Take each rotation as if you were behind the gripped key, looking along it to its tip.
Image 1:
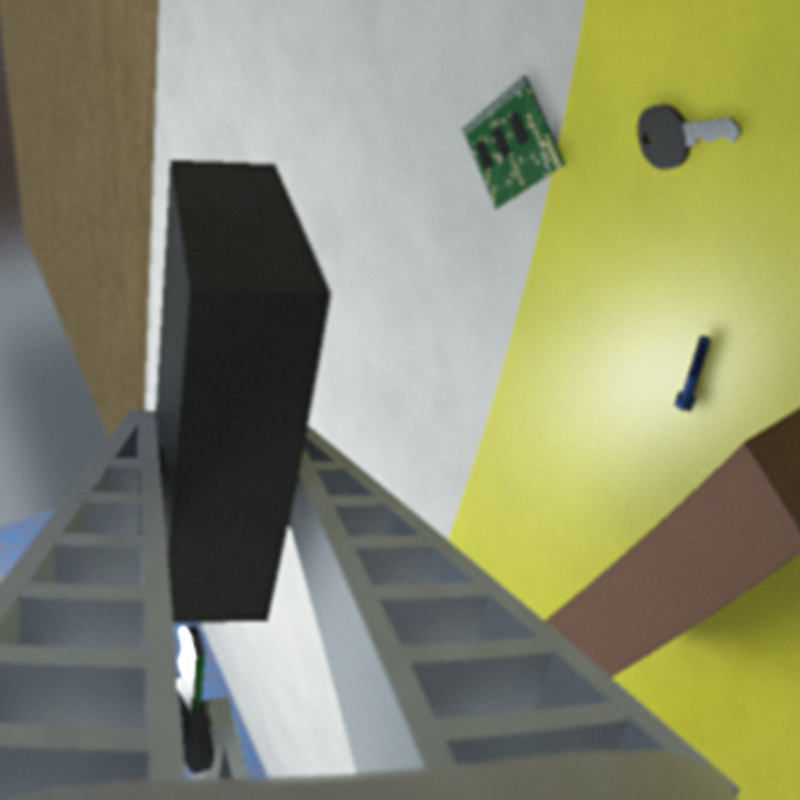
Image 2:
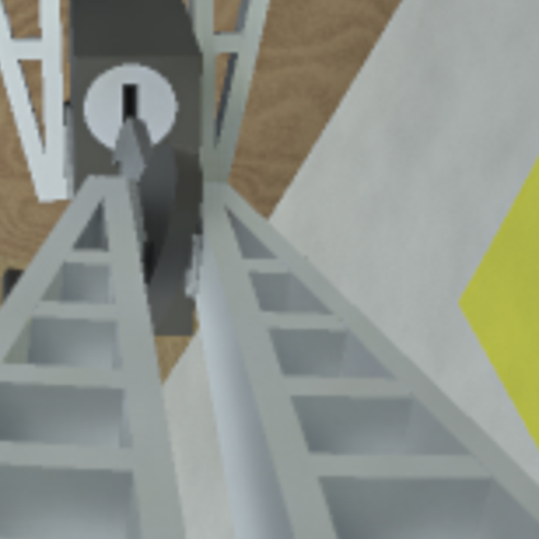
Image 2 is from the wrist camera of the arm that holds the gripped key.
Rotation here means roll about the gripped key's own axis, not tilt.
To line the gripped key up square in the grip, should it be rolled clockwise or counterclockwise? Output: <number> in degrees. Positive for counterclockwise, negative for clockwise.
14
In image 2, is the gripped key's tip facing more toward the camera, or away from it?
away
